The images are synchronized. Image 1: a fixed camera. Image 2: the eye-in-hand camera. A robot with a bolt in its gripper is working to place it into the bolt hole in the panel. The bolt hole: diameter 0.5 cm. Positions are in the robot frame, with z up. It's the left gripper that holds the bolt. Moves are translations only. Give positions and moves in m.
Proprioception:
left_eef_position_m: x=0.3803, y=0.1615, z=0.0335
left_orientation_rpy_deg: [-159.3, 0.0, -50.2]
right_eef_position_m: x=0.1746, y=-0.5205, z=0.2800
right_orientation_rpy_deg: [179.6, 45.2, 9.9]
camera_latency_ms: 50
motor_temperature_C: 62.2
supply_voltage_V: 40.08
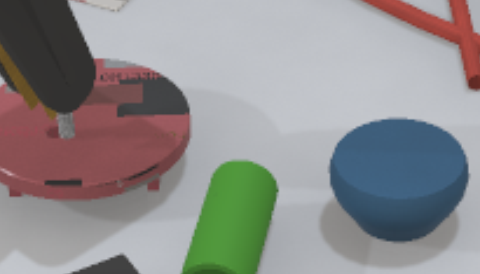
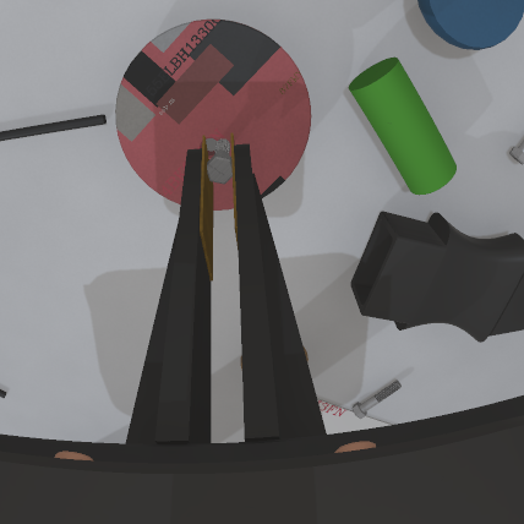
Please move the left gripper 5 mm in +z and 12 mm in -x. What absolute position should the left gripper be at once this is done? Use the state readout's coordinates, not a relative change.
x=0.3683, y=0.1615, z=0.0385
